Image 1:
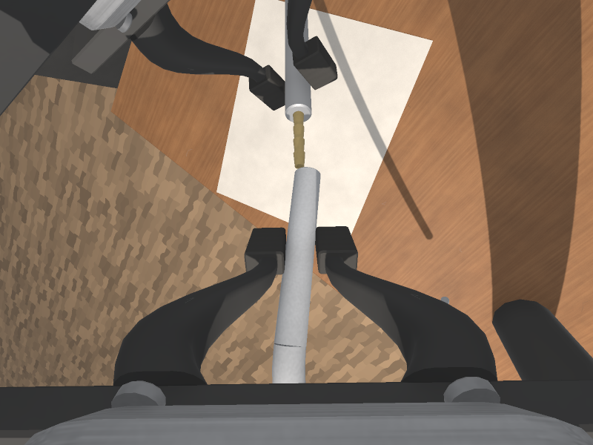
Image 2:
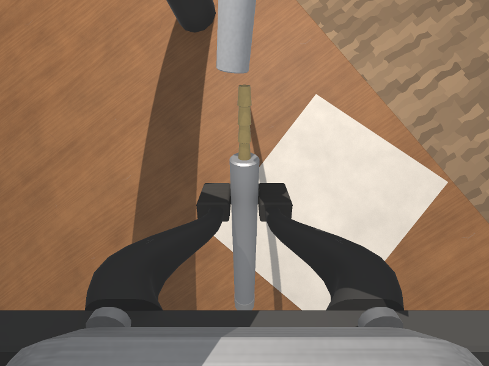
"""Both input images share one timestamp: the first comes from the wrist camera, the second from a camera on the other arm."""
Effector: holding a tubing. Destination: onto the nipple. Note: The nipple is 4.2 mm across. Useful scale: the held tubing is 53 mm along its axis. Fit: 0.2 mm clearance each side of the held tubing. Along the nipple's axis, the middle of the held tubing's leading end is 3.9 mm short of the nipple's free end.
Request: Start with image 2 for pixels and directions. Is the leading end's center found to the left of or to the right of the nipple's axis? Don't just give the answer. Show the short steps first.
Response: Leading end at (232, 70), nipple at (244, 85)
Gap along the axis ≈ 3.9 mm
Pushed straight on, it lands at (232, 85)
Its miss has a component of 11.6 px to the left
Scale that way ≈ 3.59 px/mm
Offset = 11.6 / 3.59 = 3.2 mm
Final answer: Left
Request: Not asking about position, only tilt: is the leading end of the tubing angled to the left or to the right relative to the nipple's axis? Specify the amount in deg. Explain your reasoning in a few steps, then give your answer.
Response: Leading end at (232, 70)
10 mm back along its center line: (235, 25)
If it were straight, that would be at (231, 25)
The difference has a component of 4.1 px to the right
At about 4.08 px/mm, that's 4.1 / 4.08 = 1.0 mm
Its rear end leans asin(1.0 / 10) = 6° that way, so its leading end points to the left
Final answer: Left, 6°
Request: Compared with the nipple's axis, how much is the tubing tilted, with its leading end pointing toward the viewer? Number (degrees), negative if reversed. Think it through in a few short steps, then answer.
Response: If it were straight, the tubing would be seen about 84° from end-on
It's seen about 80° from end-on
Its rear end leans 84 - 80 = 4° toward the viewer, so its leading end points away from the viewer
Final answer: -4
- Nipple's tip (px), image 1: (299, 166)
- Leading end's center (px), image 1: (307, 173)
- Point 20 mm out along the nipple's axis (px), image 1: (300, 220)
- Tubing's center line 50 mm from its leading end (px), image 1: (291, 333)
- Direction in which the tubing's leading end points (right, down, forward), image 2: [-0.10, 0.81, 0.58]
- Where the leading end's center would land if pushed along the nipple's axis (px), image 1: (307, 163)
